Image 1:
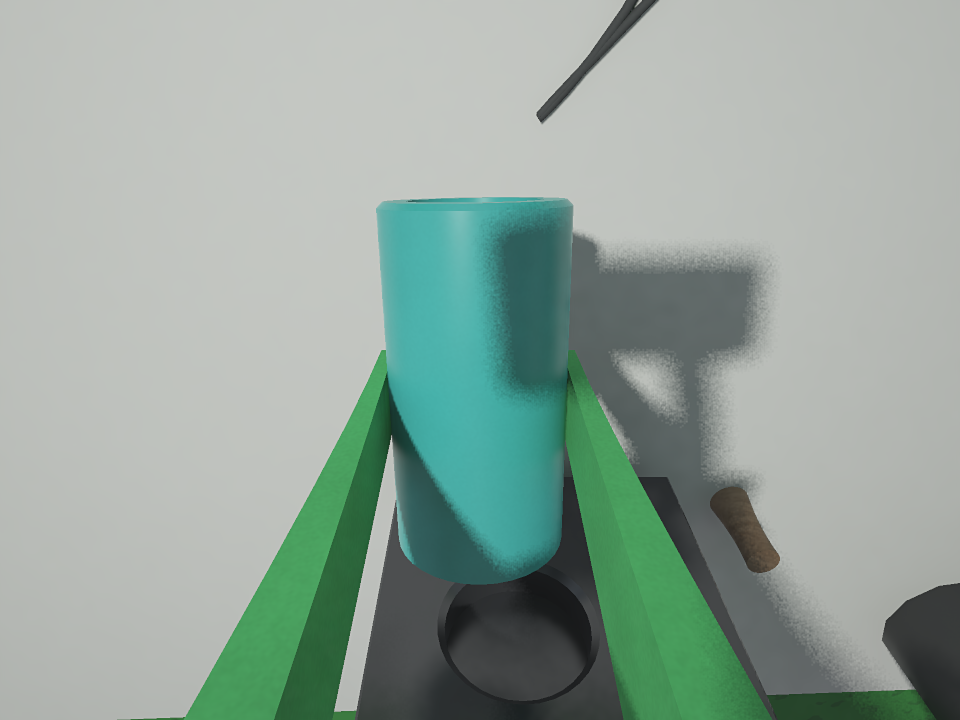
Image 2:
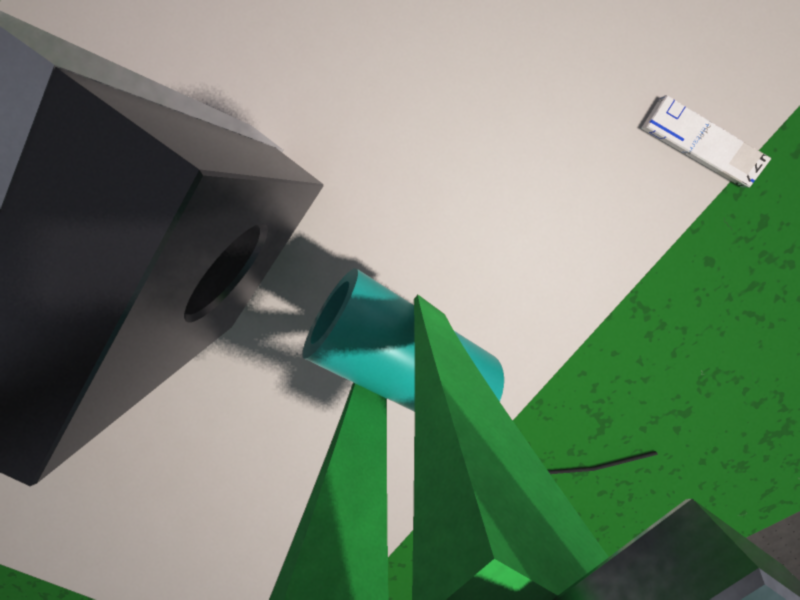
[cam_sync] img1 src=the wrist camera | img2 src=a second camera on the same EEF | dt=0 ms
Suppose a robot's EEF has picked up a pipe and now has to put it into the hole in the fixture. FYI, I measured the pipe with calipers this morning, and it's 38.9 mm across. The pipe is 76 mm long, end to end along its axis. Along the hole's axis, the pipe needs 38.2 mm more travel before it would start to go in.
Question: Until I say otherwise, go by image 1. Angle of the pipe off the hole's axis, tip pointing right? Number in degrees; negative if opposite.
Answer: +1

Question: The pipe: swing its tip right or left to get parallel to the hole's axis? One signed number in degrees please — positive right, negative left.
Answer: -1

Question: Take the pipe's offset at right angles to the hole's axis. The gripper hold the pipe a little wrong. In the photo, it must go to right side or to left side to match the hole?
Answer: Right side

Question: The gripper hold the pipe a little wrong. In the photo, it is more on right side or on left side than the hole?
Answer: Left side

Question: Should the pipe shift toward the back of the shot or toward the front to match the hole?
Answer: Toward the back

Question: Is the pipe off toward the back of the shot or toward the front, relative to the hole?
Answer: Toward the front

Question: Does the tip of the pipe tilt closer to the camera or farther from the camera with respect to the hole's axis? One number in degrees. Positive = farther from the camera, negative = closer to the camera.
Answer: -10
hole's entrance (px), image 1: (517, 622)
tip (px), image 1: (480, 528)
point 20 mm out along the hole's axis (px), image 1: (520, 572)
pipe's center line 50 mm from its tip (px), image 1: (476, 328)
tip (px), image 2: (329, 311)
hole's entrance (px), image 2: (229, 272)
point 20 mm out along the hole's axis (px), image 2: (276, 303)
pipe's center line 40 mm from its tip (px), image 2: (411, 357)
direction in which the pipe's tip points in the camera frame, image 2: [-0.79, -0.50, -0.36]
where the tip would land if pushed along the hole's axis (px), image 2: (240, 251)
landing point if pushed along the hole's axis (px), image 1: (479, 630)
